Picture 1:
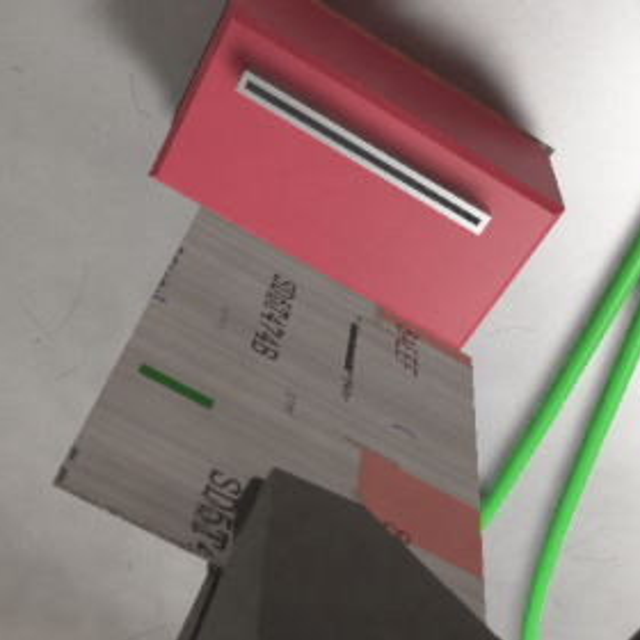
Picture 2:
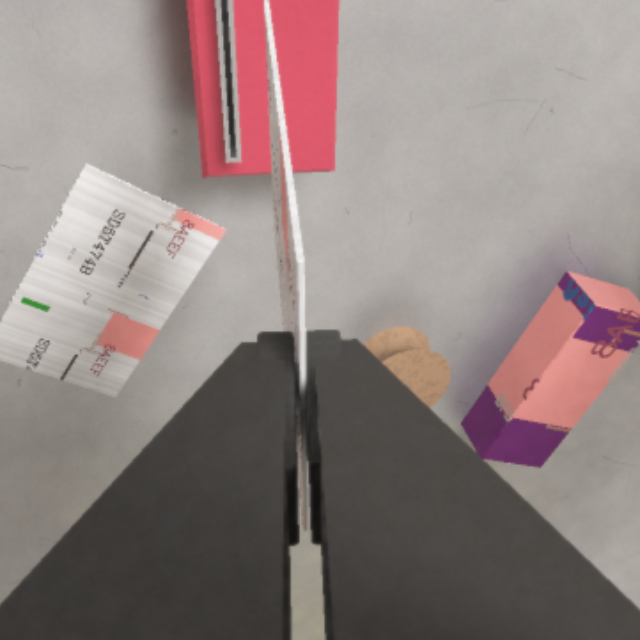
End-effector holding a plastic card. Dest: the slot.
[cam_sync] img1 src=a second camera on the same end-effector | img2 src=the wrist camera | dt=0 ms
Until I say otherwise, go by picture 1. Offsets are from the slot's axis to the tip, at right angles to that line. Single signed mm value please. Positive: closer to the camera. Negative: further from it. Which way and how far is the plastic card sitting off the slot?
-7.9
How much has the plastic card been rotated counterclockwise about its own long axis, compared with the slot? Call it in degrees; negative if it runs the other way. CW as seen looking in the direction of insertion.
1
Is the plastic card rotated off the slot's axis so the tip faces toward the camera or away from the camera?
away
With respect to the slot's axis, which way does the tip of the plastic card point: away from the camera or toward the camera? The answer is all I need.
away
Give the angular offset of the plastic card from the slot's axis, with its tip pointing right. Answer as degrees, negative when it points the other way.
2
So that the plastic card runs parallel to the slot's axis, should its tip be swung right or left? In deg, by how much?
2 degrees left
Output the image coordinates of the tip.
x=339, y=285
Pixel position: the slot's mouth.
x=366, y=155
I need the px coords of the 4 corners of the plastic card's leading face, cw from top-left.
x=208, y=209, x=465, y=353, x=462, y=357, x=206, y=213
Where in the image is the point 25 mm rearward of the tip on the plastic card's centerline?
x=326, y=348
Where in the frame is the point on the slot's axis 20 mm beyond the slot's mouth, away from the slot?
x=363, y=191
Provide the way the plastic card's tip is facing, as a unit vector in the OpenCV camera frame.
[0.12, -0.59, 0.80]
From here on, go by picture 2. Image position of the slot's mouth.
x=227, y=58
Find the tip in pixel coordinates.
x=271, y=128
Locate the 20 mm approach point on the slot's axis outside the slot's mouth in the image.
x=230, y=90
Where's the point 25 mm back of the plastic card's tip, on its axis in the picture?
x=278, y=190
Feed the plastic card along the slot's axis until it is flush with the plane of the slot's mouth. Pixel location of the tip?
x=259, y=53
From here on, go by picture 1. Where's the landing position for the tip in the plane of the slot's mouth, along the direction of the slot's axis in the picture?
x=349, y=193
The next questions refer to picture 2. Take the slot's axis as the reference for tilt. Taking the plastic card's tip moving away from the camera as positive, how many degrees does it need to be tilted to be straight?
2°
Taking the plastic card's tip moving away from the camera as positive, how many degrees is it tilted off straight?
-2°
